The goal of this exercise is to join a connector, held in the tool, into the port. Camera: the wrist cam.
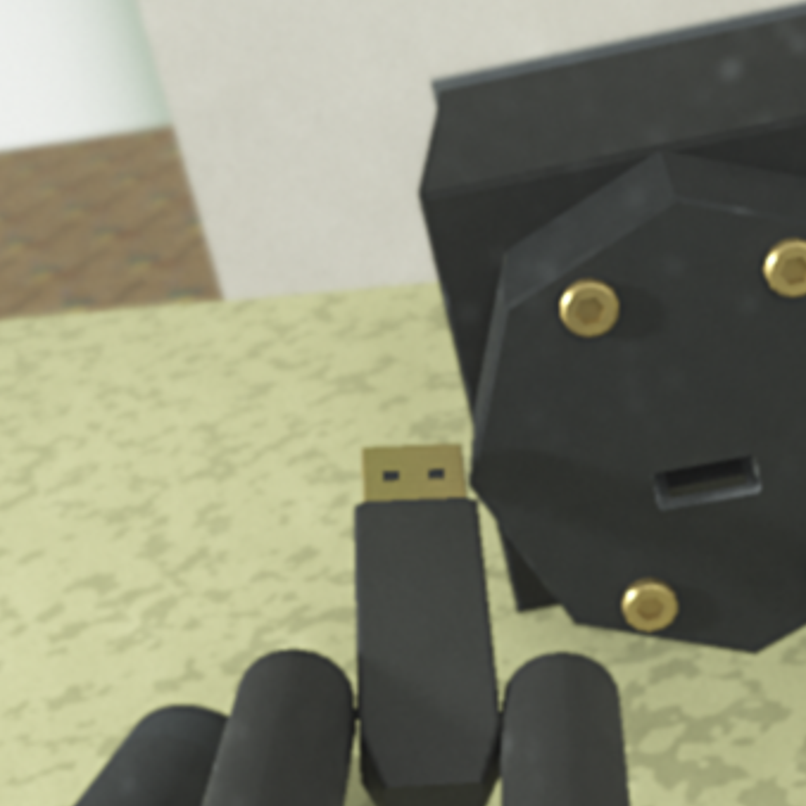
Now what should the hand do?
Tilt the connector's back end 4° left and 17° to the near side, pivoting on its tip. Twist it 13° counterclockwise, as seen from its back end. Shift the connector 35.6 mm right and 6.7 mm to the far side. Then guide it straight in.
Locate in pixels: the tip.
(411, 457)
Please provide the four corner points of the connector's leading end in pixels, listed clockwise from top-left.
(361, 445), (461, 441), (461, 469), (362, 474)
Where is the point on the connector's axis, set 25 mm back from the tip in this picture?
(421, 607)
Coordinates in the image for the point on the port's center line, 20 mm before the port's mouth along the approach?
(725, 559)
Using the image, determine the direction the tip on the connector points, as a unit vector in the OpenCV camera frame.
[-0.09, -0.63, 0.77]
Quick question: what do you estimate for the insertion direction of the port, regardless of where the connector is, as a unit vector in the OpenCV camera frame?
[0.00, -0.39, 0.92]
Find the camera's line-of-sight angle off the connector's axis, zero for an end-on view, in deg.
41
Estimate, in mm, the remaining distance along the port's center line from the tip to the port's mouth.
2.8 mm
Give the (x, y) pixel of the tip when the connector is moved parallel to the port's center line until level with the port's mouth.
(413, 448)
